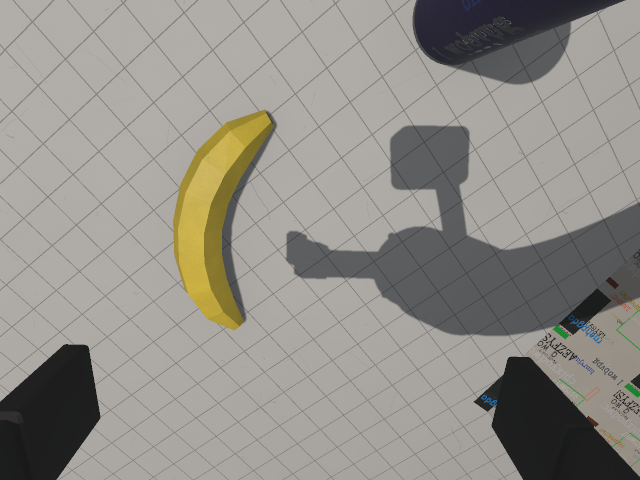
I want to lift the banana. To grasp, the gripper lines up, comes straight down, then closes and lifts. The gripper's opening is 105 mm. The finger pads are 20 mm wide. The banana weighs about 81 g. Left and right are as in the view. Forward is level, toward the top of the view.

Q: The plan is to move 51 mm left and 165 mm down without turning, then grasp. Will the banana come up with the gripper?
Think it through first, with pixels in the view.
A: Open fingertips: [156, 219] and [309, 225]
Their height above the table: 5 mm
Way in: clear.
The fingers overlap it by 23 mm from their tips.
Width at the pads: 34 mm
Once gripped, the pads press on it about 5° from head-on.
Weight: about 81 g
Center of mass: [210, 226], 8 mm horizontally from the middle of where it's gripped
The pads can hold that.
Answer: Yes
